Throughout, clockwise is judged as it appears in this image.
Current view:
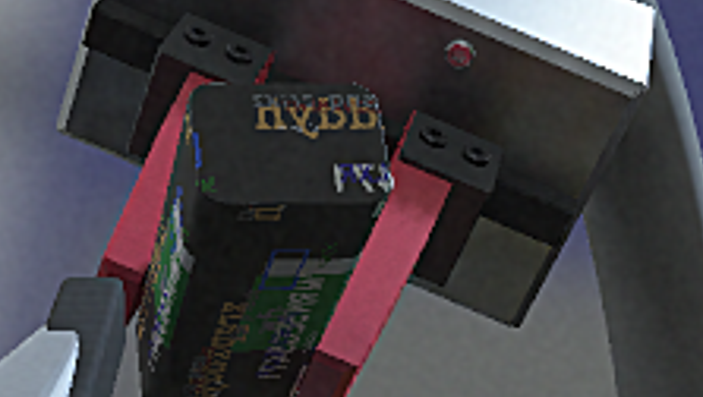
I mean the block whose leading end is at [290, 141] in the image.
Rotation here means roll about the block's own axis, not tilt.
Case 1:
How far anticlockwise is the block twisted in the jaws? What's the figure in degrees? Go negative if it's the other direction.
28.3
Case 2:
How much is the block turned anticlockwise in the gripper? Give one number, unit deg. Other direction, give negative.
28.3
